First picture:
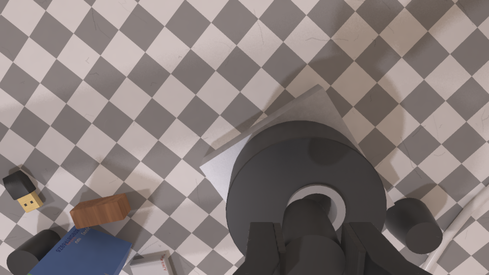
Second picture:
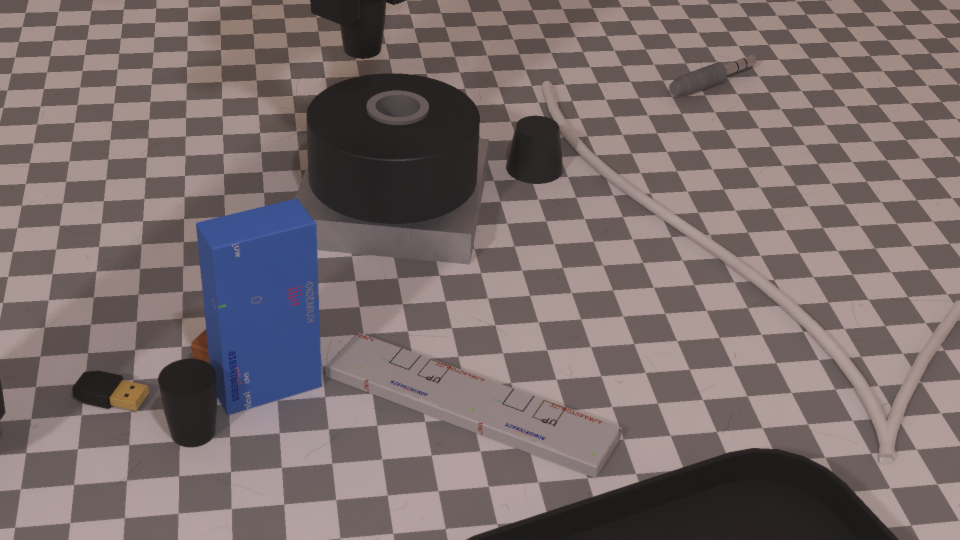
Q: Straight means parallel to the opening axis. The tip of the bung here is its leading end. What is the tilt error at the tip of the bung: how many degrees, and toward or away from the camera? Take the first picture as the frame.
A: 2° toward the camera
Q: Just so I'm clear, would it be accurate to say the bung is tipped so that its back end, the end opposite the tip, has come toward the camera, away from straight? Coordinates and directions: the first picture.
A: No
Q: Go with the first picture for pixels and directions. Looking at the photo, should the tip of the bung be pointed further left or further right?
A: It should be pointed further left.
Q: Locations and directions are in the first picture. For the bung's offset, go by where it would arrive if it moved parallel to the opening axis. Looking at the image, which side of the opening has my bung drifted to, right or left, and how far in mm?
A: Left, 5.8 mm
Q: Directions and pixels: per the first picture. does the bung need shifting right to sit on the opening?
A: yes
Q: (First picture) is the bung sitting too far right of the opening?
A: no
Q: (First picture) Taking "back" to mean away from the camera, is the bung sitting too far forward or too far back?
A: too far forward
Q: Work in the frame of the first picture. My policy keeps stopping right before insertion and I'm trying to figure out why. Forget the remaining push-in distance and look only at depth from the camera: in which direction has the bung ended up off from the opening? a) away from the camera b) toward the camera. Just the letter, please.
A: b
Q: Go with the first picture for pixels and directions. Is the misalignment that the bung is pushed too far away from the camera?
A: No
